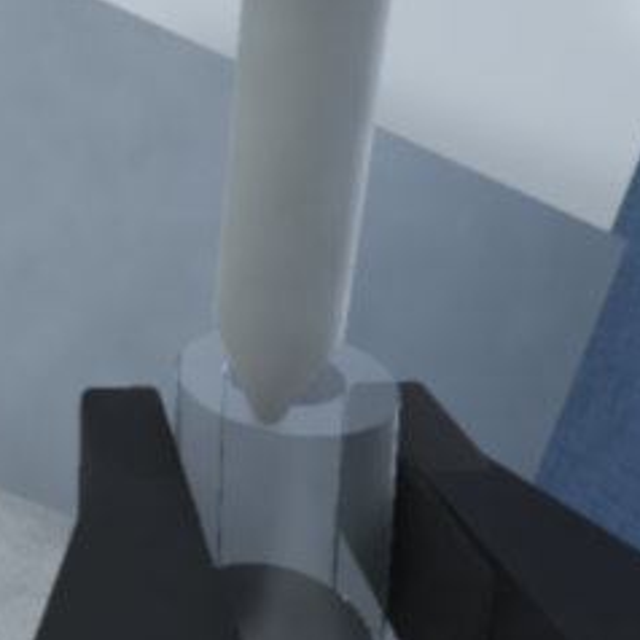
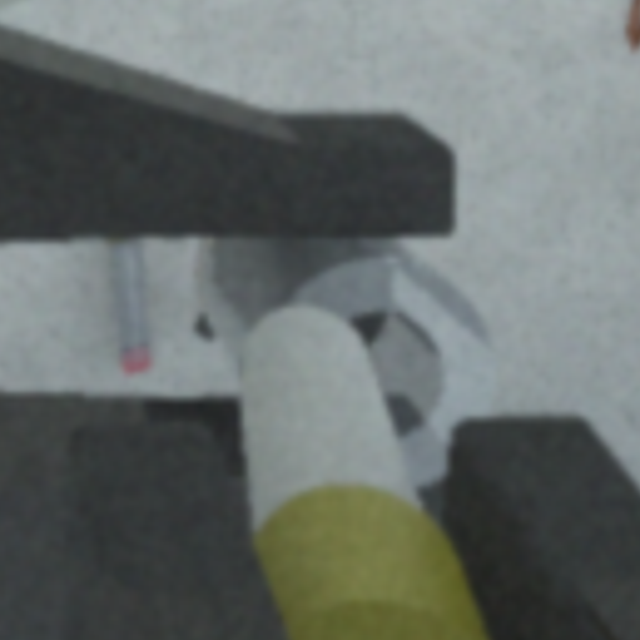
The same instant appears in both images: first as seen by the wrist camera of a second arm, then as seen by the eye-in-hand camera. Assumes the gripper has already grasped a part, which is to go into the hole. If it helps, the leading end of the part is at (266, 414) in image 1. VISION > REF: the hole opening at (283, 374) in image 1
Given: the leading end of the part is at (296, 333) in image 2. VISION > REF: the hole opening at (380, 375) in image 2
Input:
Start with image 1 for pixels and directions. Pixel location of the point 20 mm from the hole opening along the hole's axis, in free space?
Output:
(292, 164)
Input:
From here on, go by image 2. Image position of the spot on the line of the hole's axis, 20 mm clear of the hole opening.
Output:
(464, 471)
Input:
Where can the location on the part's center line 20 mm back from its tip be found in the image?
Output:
(315, 423)
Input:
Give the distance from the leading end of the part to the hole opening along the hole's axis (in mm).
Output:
0.4 mm
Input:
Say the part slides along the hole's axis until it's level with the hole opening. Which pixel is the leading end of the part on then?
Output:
(295, 331)
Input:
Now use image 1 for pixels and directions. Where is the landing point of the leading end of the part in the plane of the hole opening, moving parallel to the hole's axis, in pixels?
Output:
(266, 418)
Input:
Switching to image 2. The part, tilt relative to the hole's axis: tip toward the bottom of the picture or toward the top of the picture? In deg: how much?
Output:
0°
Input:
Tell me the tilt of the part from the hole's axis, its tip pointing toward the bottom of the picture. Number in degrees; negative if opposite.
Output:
0
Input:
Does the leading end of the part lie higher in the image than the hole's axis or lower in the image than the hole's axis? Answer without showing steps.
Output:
higher
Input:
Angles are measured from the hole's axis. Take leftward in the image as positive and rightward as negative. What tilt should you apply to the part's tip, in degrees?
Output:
10°
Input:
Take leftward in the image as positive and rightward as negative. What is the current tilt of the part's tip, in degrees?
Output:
-10°
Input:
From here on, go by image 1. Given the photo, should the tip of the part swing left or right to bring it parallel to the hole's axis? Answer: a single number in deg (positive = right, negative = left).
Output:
4
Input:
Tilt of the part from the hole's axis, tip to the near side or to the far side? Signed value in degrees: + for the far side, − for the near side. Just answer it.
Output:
10
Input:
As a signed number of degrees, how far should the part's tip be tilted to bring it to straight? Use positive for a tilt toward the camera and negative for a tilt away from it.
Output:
+10°
